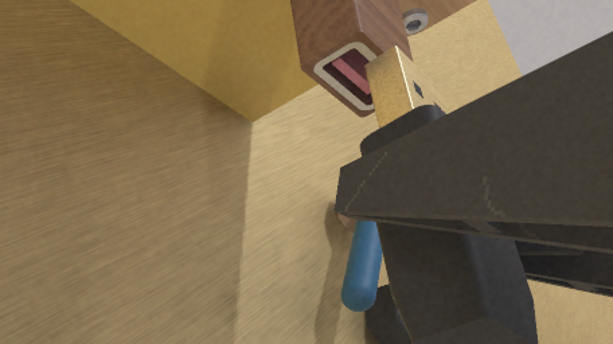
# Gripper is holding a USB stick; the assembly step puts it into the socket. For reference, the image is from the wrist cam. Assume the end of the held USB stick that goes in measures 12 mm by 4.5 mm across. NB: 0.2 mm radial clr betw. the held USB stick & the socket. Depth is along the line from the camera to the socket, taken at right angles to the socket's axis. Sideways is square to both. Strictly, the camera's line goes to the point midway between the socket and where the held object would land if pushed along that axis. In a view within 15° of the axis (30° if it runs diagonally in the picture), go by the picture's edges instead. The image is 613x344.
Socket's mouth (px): [361, 78]
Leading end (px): [403, 77]
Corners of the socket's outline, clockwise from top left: [320, 67], [354, 46], [400, 89], [367, 106]
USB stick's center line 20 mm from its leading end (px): [436, 199]
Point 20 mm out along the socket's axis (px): [386, 205]
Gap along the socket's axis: 0.2 cm
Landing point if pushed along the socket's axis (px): [400, 67]
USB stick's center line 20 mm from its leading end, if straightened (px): [433, 208]

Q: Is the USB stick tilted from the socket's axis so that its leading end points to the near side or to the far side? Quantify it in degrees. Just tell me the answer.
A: Far side, 5.8°

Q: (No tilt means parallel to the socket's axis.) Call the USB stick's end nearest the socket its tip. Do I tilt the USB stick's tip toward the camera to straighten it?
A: Yes.

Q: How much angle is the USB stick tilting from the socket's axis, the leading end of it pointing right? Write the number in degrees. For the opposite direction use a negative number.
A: -1.4

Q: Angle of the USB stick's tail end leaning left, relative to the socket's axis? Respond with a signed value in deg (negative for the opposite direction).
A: -1.4

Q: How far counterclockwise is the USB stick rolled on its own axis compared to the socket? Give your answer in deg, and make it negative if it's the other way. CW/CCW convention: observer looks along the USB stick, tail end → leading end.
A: 1.6
